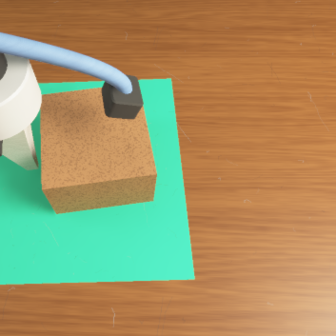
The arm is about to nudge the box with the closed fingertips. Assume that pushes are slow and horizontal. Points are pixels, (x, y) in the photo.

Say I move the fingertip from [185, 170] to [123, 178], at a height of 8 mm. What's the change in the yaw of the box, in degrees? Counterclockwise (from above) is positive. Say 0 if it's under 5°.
-10

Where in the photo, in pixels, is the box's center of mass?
[97, 148]

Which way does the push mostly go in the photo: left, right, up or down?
left
